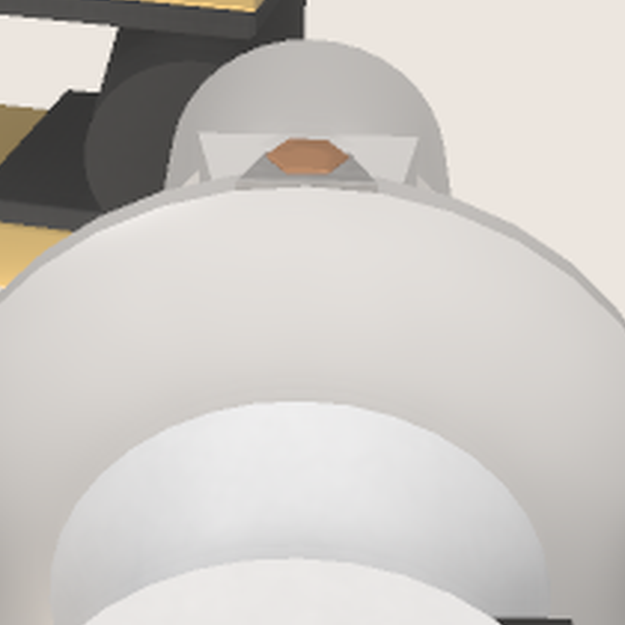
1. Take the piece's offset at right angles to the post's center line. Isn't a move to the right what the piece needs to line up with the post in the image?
No
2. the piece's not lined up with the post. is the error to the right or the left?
to the right
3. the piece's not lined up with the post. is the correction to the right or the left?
to the left
